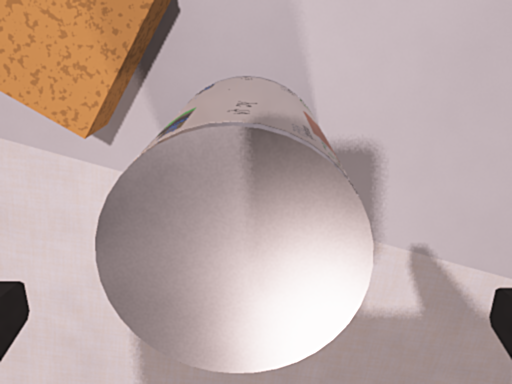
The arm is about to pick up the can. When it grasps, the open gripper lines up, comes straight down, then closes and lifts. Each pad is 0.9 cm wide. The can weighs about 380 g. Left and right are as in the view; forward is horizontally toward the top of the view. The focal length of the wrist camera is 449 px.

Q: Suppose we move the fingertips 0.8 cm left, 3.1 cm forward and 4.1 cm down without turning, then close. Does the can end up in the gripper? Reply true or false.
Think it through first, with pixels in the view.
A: Open fingertips: (50, 126) and (416, 130)
Their height above the table: 8.6 cm
Way in: clear.
The fingers overlap it by 2.4 cm from their tips.
They meet a corner or a slope.
That's too steep for friction to hold.
Answer: false
